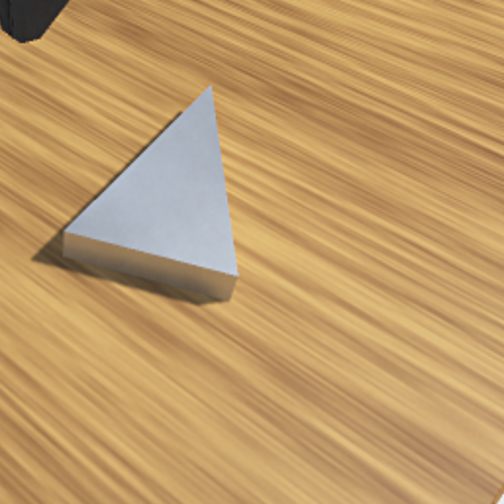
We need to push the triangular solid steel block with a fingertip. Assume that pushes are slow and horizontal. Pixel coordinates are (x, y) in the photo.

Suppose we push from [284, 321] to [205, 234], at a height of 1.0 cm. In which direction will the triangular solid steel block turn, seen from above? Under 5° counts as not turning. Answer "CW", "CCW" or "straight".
CW
